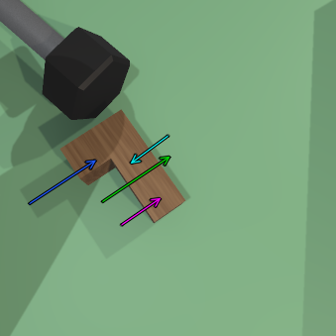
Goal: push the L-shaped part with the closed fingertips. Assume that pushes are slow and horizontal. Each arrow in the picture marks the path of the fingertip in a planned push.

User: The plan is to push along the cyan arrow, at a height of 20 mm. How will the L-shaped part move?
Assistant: It slides along with almost no turn.

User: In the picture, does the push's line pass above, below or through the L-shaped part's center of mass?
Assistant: Through it

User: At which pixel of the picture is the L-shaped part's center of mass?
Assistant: (126, 166)

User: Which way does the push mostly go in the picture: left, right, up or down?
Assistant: left

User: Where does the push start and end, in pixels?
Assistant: From (167, 135) to (131, 162)
